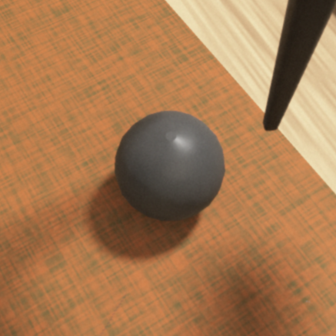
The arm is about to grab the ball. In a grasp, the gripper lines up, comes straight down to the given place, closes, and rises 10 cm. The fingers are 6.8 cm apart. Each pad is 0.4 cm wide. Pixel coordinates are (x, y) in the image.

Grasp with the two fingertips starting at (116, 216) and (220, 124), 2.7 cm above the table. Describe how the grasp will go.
It's held firmly, and lifts cleanly.
